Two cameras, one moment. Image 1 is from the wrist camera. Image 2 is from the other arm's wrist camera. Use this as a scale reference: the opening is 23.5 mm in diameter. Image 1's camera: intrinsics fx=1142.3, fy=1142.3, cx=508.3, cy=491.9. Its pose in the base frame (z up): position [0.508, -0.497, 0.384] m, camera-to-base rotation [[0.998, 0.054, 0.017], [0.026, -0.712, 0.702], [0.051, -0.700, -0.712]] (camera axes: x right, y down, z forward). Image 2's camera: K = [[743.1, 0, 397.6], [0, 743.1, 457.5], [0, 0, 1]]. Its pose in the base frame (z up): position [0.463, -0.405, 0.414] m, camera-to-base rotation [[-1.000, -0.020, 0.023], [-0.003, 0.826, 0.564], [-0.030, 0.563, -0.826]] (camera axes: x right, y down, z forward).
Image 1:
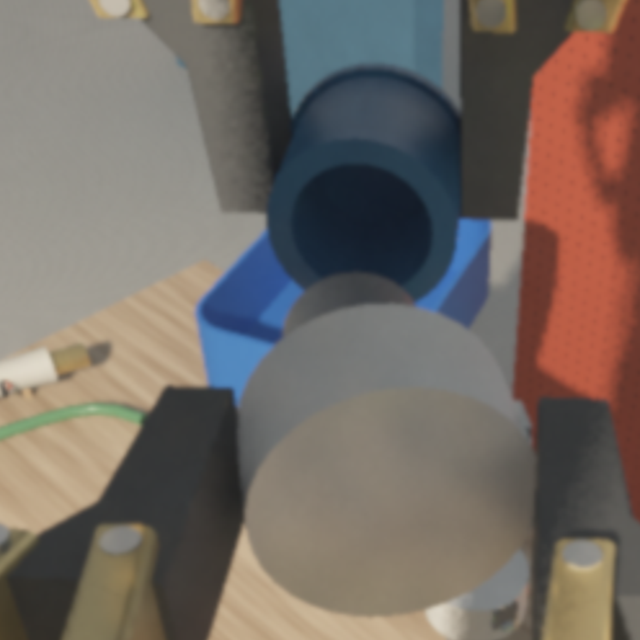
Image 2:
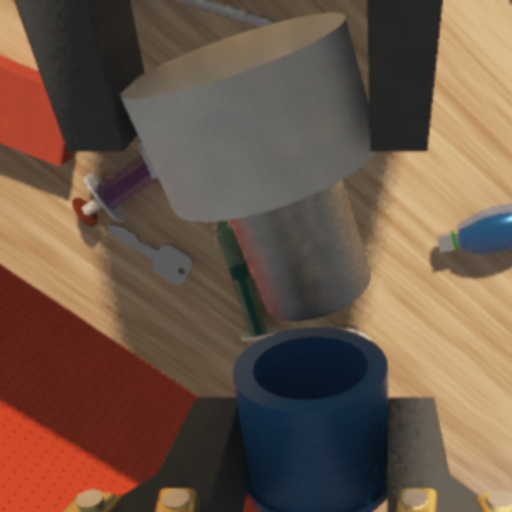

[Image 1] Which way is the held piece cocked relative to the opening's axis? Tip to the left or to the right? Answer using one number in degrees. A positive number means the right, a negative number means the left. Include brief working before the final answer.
Tip at (351, 331)
30 mm back along its center line: (379, 438)
If it were straight, that would be at (325, 440)
The difference has a component of 51.2 px to the right
At about 6.88 px/mm, that's 51.2 / 6.88 = 7.4 mm
Its rear end leans asin(7.4 / 30) = 14° that way, so its tip points to the left
=> -14
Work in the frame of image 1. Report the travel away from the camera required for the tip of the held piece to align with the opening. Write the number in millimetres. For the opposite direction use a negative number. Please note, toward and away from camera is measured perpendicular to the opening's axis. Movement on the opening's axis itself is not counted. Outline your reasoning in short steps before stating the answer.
Image 1: tip at (351, 331), opening at (362, 231)
Image 2: tip at (319, 292), opening at (310, 366)
Let g be the gap along the axis, d the offset away from image 1's camera, and s the offset to the right in image 1
s ≈ 2.4 mm
In image 1 it looks 16.3 mm out along the axis: 0.47 g + 0.88 d - 0.01 s = 16.3
In image 2 it looks 15.1 mm out along the axis: 0.84 g + 0.5 d + 0.22 s = 15.1
Solving: g = 9.2 mm, d = 13.6 mm
=> -13.6
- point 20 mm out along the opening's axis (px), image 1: (346, 291)
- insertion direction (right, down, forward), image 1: [0.02, -0.64, 0.77]
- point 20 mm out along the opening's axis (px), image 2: (302, 276)
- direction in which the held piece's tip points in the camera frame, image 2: [0.26, 0.74, 0.62]
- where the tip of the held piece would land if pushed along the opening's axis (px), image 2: (322, 332)
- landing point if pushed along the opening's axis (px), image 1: (358, 302)
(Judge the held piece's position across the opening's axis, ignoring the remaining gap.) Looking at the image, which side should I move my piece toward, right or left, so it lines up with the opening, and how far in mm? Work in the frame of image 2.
Left, 3.1 mm
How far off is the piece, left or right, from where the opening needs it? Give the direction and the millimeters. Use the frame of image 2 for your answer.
3.1 mm right
